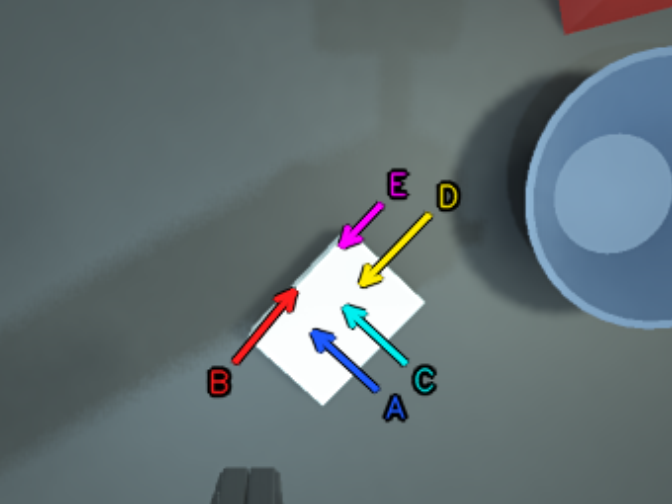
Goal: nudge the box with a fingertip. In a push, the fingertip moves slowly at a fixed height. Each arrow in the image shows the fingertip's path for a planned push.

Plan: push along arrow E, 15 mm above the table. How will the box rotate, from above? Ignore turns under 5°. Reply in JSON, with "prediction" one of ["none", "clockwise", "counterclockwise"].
{"prediction": "counterclockwise"}
